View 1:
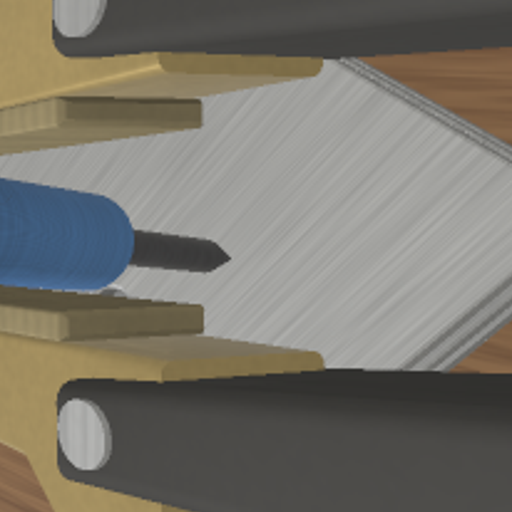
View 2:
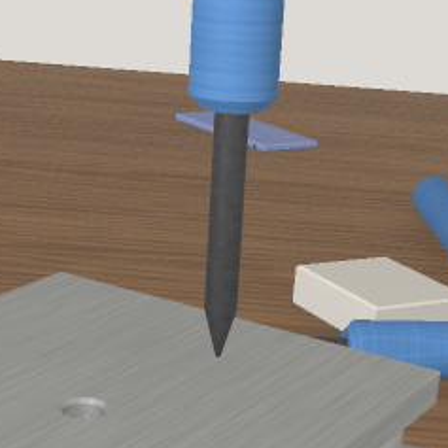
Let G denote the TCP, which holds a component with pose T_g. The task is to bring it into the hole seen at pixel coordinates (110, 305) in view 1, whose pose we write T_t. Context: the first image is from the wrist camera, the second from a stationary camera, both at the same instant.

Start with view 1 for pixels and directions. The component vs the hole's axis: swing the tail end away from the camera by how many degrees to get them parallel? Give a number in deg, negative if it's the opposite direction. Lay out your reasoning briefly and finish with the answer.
Tip at [228, 258]
50 mm back along its center line: [37, 236]
If it were straight, that would be at [44, 257]
The difference has a component of 5.7 px further from the camera
At about 7.34 px/mm, that's 5.7 / 7.34 = 0.8 mm
Its tail end leans asin(0.8 / 50) = 1° that way, so its tip points nearer to the camera
Answer: -1
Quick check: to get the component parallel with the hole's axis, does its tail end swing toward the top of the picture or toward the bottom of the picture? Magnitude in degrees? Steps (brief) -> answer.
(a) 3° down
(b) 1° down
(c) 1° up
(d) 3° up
Tip at [228, 258]
50 mm back along its center line: [37, 236]
If it were straight, that would be at [44, 257]
The difference has a component of 20.8 px toward the top of the picture
At about 8.01 px/mm, that's 20.8 / 8.01 = 2.6 mm
Its tail end leans asin(2.6 / 50) = 3° that way, so its tip points toward the bottom of the picture
Answer: a
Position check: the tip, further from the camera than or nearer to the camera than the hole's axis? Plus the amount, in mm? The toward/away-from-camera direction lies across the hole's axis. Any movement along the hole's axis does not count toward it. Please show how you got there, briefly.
View 1: tip at [228, 258], hole at [110, 305]
View 2: tip at [217, 356], hole at [83, 407]
Let g be the gap along the axis, d the offset away from view 1's camera, and s the offset downward in view 1
s ≈ -7.4 mm
In view 1 it looks -17.2 mm out along the axis: 0.48 g + 0.88 d + 0.04 s = -17.2
In view 2 it looks 8.9 mm out along the axis: 0.92 g - 0.07 d - 0.39 s = 8.9
Solving: g = 4.9 mm, d = -21.9 mm
Answer: nearer, 21.9 mm
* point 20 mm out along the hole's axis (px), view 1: [46, 309]
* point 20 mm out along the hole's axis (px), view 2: [89, 277]
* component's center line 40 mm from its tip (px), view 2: [233, 91]
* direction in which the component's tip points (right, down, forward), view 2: [-0.04, 0.93, 0.37]
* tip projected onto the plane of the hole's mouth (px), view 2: [215, 385]
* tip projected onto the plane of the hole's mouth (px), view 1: [242, 258]
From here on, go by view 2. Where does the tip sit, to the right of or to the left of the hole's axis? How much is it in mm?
right, 19.6 mm
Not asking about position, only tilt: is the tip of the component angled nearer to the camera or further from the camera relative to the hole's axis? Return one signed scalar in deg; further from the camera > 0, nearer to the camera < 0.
-3
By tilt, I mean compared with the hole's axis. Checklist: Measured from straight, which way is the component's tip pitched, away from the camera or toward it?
The tip is pitched 3° toward the camera.
